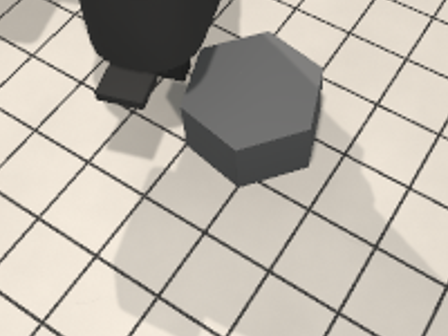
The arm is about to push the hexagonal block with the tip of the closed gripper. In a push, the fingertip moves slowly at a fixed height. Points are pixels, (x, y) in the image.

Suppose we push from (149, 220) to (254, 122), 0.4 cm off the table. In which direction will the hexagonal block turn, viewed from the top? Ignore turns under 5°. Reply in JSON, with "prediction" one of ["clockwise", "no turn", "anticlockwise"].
{"prediction": "no turn"}
